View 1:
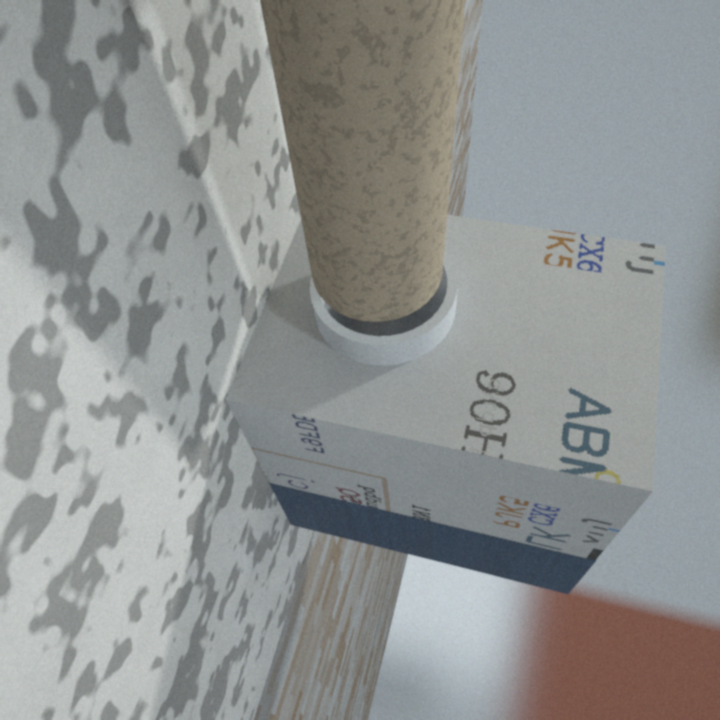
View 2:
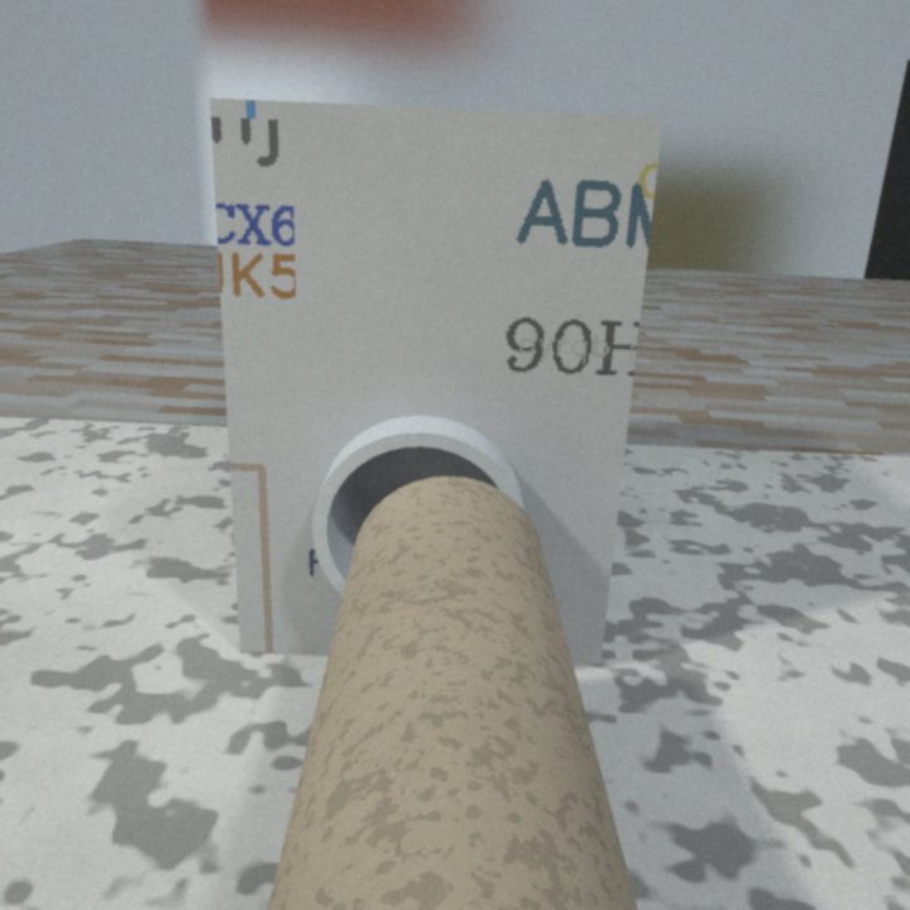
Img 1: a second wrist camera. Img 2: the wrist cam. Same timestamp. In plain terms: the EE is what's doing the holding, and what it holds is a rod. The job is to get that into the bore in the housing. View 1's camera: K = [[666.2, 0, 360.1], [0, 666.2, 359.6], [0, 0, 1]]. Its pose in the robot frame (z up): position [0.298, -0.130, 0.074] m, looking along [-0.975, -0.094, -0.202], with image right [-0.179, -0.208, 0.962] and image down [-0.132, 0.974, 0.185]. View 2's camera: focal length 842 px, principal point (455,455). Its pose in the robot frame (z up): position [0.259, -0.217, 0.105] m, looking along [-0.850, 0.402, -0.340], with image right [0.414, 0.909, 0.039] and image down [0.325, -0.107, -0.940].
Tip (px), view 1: (376,267)
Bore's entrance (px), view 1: (383,283)
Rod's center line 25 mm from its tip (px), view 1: (372,187)
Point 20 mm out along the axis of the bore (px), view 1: (378,227)
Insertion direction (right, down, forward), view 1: [0.08, 0.52, 0.85]
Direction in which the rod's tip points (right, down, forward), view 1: [0.05, 0.51, 0.86]
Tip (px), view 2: (448,566)
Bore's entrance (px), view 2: (419,533)
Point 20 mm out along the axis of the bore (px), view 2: (414,590)
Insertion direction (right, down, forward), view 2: [0.00, -0.34, 0.94]
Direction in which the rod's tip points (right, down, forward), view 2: [-0.01, -0.31, 0.95]
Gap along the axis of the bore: 12 mm
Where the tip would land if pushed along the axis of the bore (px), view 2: (448,532)
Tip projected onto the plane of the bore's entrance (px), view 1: (379,299)

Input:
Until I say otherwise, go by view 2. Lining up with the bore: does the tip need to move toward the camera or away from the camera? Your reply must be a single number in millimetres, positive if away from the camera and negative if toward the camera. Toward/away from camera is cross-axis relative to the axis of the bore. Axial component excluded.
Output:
0

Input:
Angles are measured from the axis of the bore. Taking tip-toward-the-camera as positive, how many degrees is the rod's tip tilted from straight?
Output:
-2 degrees

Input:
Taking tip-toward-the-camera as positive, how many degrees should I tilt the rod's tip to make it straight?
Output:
2 degrees

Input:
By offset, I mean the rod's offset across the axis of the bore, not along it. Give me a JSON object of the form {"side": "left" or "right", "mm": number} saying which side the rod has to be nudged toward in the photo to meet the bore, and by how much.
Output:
{"side": "left", "mm": 5}

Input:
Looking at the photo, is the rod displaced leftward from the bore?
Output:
No

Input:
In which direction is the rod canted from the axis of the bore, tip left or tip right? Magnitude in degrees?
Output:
Left, 1°

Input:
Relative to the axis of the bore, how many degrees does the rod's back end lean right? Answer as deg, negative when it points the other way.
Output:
1

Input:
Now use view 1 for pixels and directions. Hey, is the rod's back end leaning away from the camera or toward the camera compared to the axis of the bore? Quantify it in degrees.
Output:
Toward, 1°

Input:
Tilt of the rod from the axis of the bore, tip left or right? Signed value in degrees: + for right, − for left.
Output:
-1

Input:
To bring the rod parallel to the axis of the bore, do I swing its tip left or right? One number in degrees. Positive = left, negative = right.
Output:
-1
